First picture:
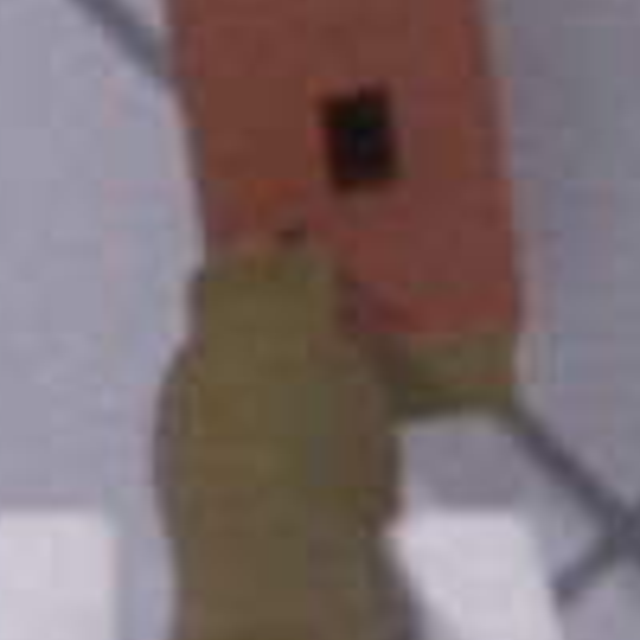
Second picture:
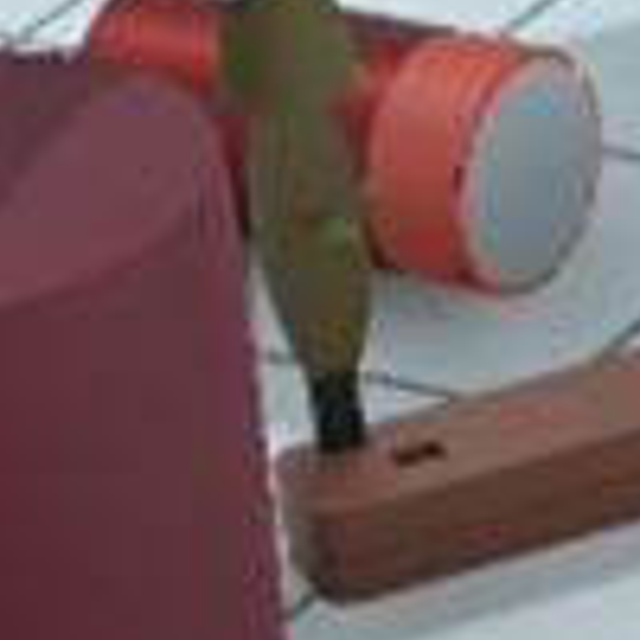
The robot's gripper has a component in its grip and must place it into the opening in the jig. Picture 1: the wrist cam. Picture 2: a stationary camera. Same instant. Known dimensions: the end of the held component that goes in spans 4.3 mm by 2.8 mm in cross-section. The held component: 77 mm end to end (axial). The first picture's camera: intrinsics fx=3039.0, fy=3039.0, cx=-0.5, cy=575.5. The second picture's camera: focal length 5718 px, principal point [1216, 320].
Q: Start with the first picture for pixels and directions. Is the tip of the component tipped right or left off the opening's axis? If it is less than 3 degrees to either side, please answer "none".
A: none

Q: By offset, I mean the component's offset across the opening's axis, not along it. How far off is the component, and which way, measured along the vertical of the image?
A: 6.5 mm toward the bottom

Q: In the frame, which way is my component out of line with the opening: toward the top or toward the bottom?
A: bottom
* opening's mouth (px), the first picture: [359, 143]
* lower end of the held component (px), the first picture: [272, 275]
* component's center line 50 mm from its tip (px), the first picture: [278, 569]
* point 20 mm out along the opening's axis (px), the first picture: [374, 216]
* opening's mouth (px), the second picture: [416, 454]
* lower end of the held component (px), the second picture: [341, 446]
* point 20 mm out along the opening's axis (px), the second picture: [390, 265]
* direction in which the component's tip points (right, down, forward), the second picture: [0.05, 0.88, 0.47]
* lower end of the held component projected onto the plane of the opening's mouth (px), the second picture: [341, 447]
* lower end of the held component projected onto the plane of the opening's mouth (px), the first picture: [272, 274]
